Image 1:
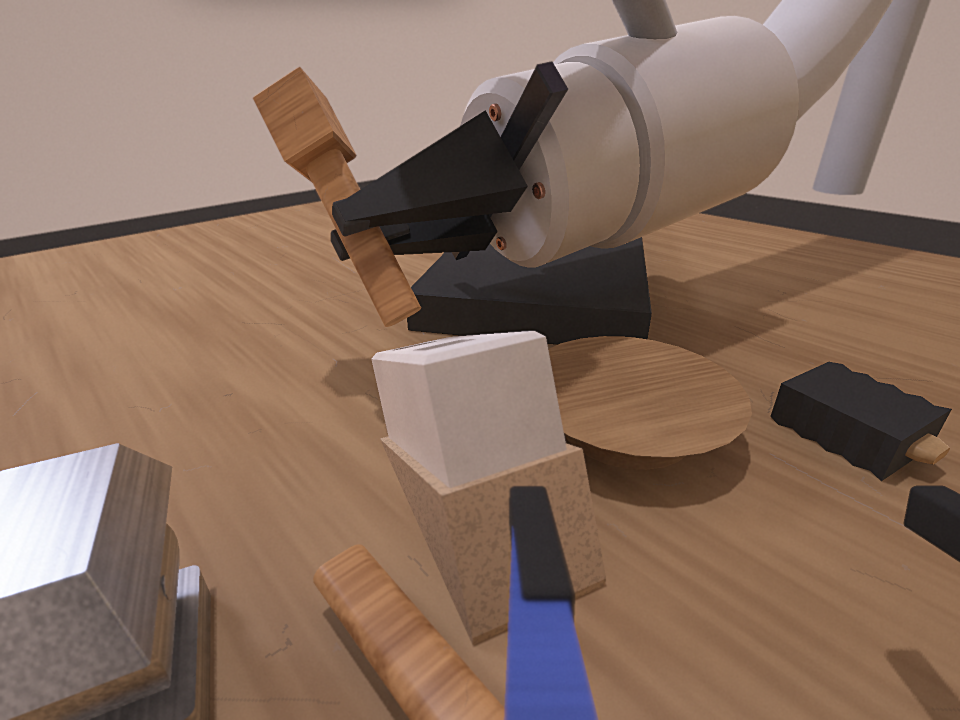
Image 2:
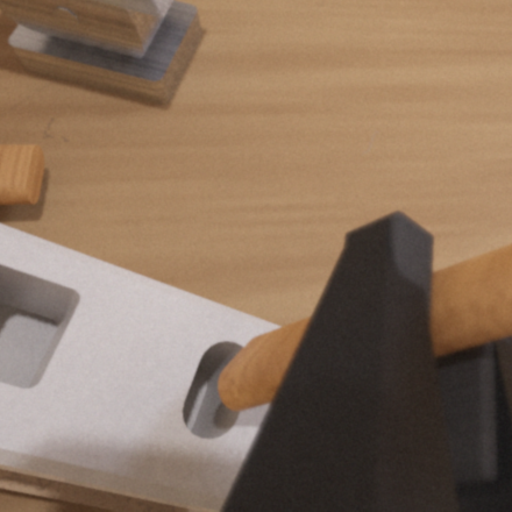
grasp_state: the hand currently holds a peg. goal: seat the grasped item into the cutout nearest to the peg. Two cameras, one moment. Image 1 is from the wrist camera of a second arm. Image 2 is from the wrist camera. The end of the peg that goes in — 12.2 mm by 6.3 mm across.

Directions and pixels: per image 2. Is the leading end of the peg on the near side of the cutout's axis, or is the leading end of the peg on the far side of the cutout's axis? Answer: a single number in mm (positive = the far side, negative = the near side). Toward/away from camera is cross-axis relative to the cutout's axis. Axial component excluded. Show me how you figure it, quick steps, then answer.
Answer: Image 2: tip at (250, 371), cutout at (219, 388)
Image 1: tip at (403, 317), cutout at (415, 345)
Let g be the gap along the axis, d the offset away from image 2's camera, and s the offset downward in image 2
s ≈ -0.9 mm
In image 2 it looks 4.3 mm out along the axis: 0.31 g + 0.95 d + 0.01 s = 4.3
In image 1 it looks 9.0 mm out along the axis: 1.0 g + 0.03 d + 0.03 s = 9.0
Solving: g = 9.0 mm, d = 1.6 mm
Final answer: 1.6
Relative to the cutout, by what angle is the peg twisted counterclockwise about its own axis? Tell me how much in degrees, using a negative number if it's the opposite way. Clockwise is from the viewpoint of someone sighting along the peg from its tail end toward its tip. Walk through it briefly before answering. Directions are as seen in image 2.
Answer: Across its tip, its midline runs from (237, 354) to (264, 389)
Matched to the cutout, that would run from (232, 363) to (268, 379)
So it's rolled about 28° clockwise
Final answer: -28
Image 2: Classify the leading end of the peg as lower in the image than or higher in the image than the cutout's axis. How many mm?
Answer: 0.9 mm higher
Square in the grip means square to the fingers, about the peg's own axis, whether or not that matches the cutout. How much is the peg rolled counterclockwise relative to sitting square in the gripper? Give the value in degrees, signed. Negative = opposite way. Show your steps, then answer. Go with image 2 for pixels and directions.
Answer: Across its tip, its midline runs from (237, 354) to (264, 389)
Square in the fingers, that would run from (232, 364) to (268, 379)
So it's rolled about 30° clockwise
Final answer: -30
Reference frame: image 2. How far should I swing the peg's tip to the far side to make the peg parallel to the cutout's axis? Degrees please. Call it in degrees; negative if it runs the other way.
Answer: 20
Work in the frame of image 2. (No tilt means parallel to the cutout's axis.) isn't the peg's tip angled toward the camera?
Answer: yes
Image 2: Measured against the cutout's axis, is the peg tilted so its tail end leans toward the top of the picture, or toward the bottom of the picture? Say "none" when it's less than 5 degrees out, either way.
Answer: none
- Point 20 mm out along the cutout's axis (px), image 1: (401, 278)
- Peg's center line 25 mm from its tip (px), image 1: (365, 244)
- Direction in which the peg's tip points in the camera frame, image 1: [0.46, 0.88, -0.10]
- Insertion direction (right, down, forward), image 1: [0.20, 0.98, 0.10]
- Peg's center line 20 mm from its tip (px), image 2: (359, 336)
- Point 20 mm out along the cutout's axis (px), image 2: (272, 372)
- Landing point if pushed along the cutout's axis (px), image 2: (229, 379)
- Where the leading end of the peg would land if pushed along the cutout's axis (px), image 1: (409, 346)
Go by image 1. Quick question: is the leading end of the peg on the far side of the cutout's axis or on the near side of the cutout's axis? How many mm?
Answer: 0.5 mm to the far side
